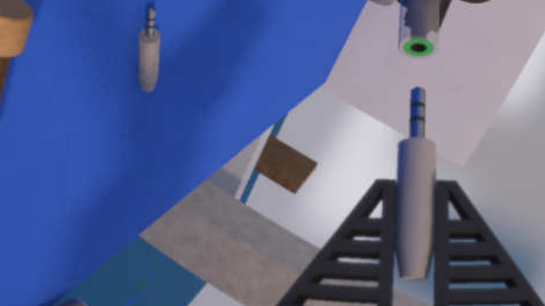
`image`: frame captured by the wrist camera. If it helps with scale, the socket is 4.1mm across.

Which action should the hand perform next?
It's lined up and straight, so slide it straight in.
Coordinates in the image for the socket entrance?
(418, 47)
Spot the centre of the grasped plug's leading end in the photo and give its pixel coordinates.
(418, 89)
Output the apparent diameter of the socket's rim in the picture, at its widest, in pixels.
17 px
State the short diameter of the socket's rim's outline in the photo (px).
10 px
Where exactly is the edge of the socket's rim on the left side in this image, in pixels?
(410, 47)
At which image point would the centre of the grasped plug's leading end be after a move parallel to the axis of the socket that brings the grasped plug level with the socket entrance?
(418, 47)
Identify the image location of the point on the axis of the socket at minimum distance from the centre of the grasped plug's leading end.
(417, 89)
